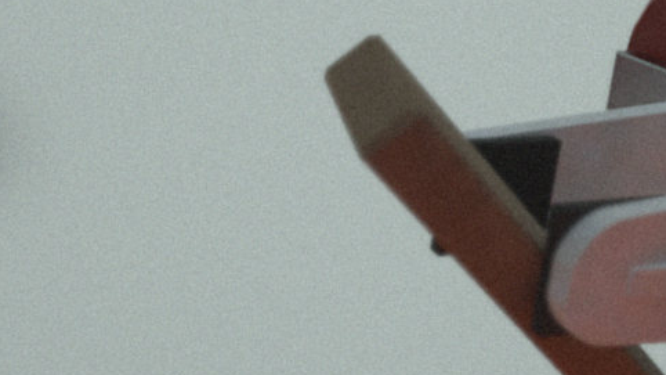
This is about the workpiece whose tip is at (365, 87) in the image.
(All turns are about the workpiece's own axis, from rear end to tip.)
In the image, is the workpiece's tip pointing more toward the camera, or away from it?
toward
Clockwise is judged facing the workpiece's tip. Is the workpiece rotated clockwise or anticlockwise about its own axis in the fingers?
clockwise
